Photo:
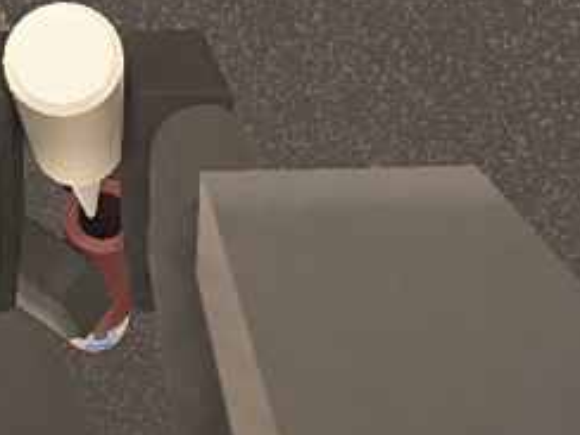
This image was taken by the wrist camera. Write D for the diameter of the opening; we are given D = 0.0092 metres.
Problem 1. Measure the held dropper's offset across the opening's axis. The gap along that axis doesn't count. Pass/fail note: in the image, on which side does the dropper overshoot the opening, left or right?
Left
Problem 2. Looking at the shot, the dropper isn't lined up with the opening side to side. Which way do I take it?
Right
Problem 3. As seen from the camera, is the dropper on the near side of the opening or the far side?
near
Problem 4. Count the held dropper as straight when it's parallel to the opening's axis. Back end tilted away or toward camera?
toward
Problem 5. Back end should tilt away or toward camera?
away
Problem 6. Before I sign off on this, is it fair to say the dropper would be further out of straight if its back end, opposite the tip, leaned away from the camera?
No
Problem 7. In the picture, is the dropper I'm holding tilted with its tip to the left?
No
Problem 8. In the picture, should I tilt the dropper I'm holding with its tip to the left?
Yes
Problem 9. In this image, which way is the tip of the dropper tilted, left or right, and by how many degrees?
Right, 2 degrees
